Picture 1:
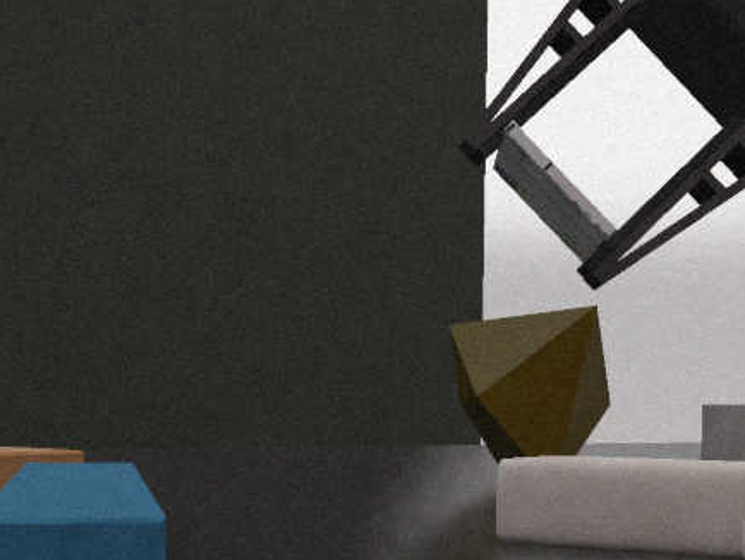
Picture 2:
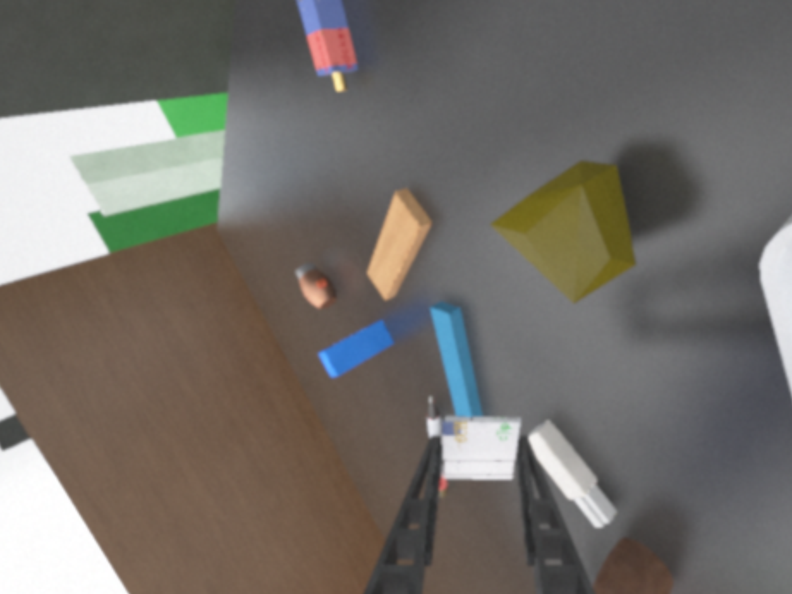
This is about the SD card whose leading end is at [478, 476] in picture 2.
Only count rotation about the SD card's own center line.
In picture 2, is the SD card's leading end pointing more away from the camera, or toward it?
away
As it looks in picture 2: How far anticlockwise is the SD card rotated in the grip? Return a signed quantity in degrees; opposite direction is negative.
0
